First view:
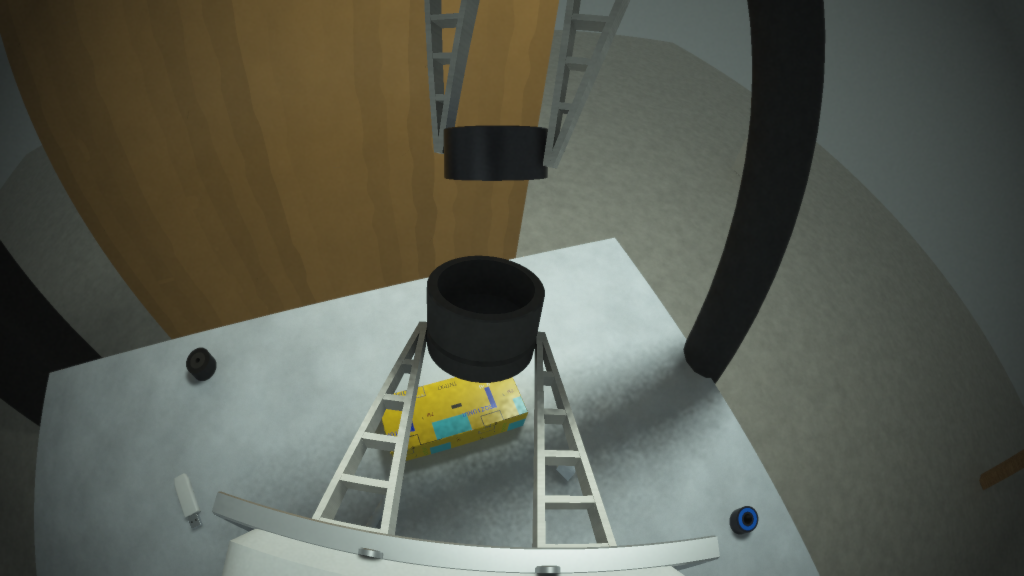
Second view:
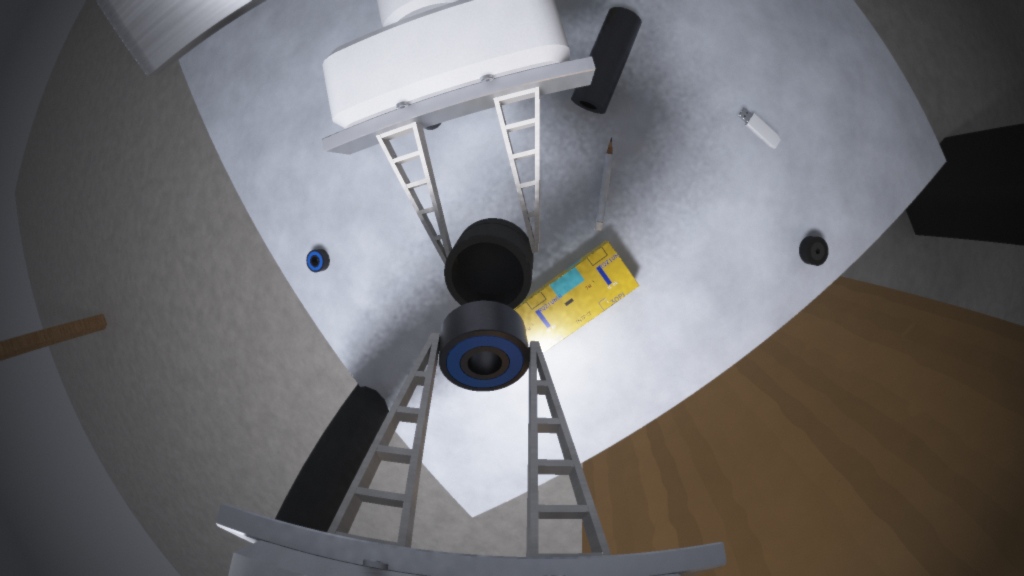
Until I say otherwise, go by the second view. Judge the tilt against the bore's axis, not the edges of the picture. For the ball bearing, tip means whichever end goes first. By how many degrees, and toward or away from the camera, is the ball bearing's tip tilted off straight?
8 degrees, toward the camera.
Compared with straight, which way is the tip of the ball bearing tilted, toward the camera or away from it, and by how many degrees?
Toward the camera, 8°
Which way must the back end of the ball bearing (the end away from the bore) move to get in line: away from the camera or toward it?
Toward it
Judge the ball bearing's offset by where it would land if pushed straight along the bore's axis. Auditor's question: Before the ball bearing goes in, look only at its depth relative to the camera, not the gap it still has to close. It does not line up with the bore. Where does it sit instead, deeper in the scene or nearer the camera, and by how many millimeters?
Deeper in the scene, 6 mm
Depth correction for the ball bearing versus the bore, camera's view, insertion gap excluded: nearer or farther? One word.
nearer
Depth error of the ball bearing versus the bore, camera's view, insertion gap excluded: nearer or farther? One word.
farther
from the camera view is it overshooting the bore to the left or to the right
to the right
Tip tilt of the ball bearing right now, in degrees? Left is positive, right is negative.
+12°
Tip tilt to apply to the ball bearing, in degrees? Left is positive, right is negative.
-12°
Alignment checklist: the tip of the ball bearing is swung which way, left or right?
left
